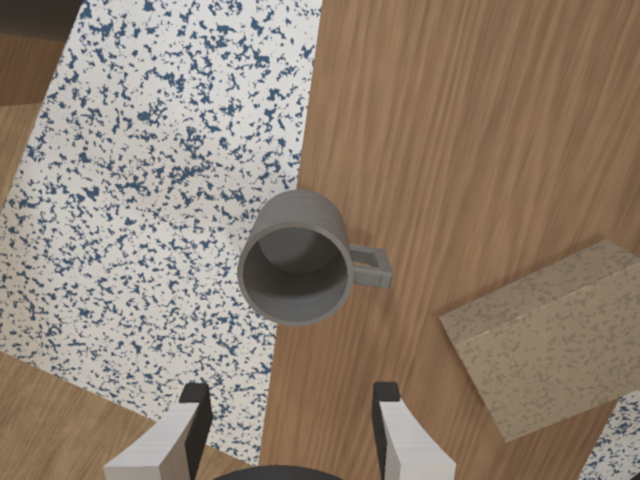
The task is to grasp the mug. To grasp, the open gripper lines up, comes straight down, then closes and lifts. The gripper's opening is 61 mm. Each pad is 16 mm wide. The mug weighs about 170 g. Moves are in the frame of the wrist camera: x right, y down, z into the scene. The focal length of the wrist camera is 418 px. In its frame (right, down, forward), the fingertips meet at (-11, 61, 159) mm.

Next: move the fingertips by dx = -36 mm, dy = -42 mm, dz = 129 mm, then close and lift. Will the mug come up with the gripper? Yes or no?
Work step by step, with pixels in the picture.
Open fingertips: (208, 268) and (297, 267)
Their height above the table: 45 mm
Way in: clear.
The fingers overlap it by 30 mm from their tips.
Width at the pads: 10 mm
Once gripped, the pads press on it about 15° from head-on.
Weight: about 170 g
Center of mass: (306, 250), 39 mm horizontally from the middle of where it's gripped
The pads can hold that.
Answer: Yes

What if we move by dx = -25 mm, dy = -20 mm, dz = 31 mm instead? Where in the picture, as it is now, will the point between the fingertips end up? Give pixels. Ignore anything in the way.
(241, 331)

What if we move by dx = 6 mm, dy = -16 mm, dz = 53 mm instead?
(310, 329)

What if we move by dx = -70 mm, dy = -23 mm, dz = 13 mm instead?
(123, 332)

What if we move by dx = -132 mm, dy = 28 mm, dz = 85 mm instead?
(76, 392)
